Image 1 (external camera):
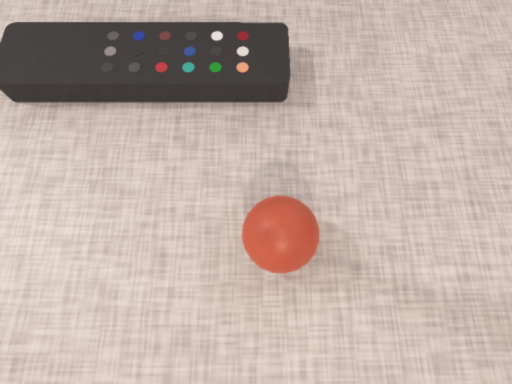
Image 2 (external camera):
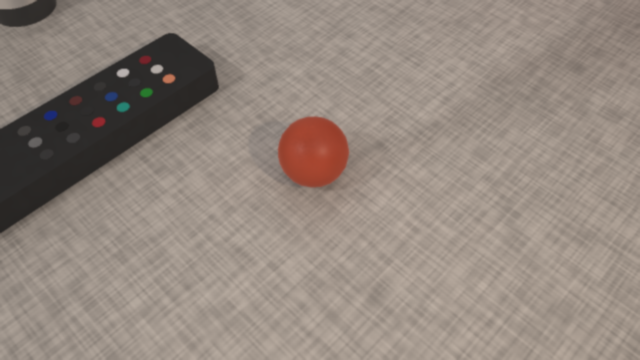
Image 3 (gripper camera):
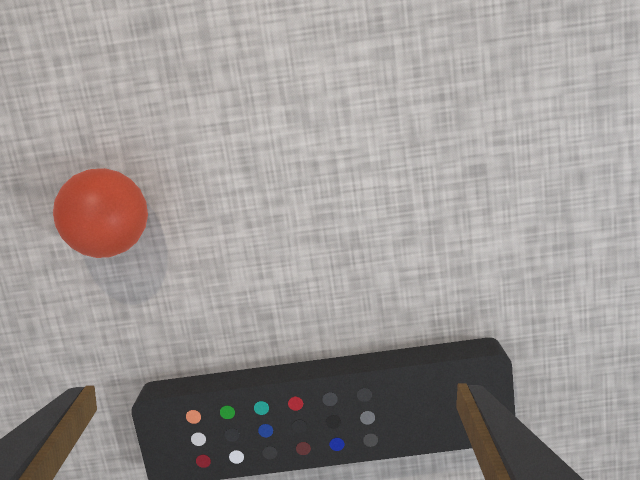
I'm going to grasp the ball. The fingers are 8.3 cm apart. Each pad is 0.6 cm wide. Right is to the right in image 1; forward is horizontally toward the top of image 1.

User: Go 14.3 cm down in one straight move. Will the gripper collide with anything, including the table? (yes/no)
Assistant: no
